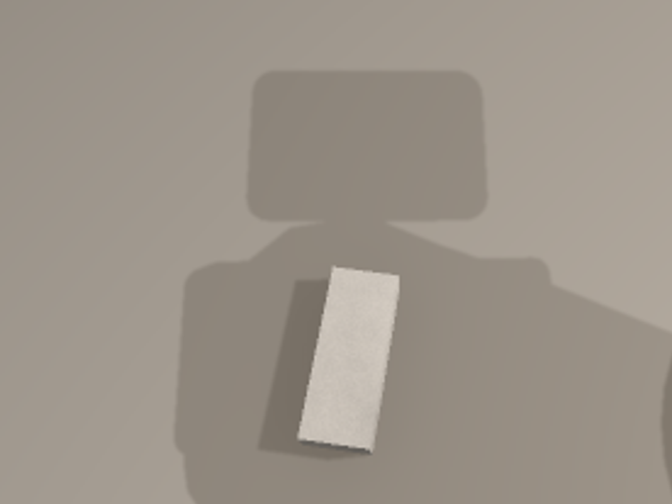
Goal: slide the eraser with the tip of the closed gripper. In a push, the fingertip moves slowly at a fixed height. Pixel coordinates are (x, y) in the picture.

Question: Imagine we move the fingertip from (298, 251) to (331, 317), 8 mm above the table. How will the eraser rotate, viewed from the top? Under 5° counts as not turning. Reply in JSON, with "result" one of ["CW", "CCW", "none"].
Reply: {"result": "CW"}
